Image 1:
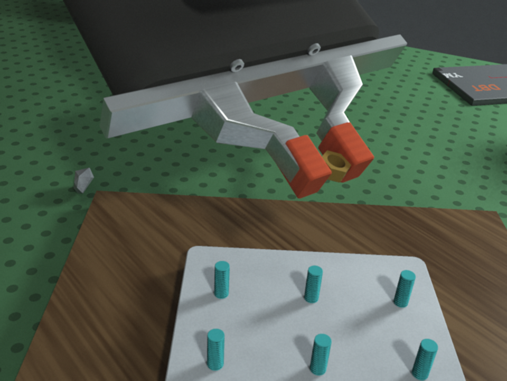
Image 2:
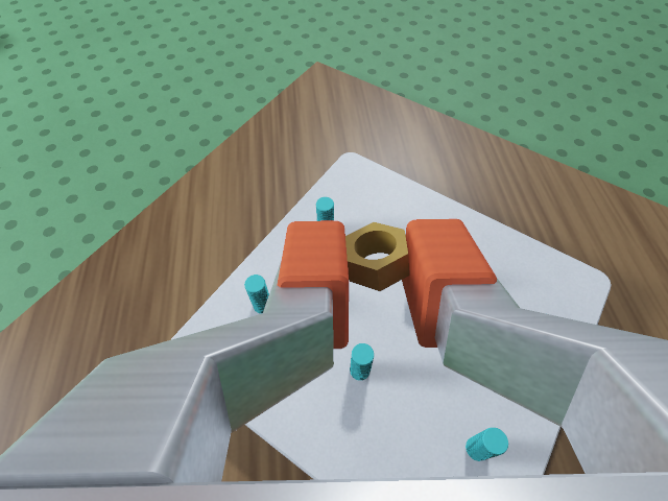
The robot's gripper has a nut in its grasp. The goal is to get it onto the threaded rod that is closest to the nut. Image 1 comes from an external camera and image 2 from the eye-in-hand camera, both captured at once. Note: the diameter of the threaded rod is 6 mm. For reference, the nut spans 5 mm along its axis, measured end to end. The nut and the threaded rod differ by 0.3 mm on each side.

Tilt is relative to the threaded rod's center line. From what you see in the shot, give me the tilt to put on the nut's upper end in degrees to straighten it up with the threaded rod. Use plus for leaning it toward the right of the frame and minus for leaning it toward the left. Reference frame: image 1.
-17.3°
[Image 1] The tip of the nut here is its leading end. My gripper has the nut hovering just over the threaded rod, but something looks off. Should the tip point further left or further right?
Further right.
